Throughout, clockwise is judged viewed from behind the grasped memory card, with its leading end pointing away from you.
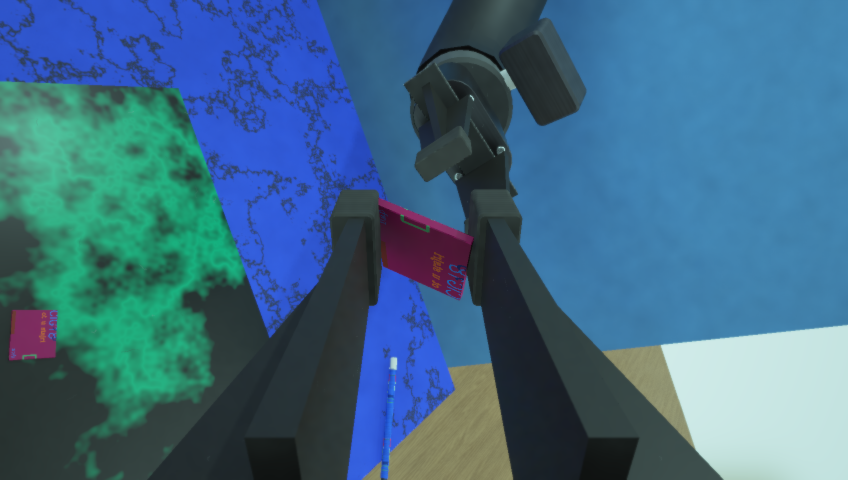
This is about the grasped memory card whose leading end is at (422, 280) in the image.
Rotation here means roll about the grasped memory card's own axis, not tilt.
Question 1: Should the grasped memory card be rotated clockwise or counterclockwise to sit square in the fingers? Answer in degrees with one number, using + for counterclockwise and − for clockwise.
+26

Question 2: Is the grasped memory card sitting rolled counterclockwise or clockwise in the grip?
Clockwise
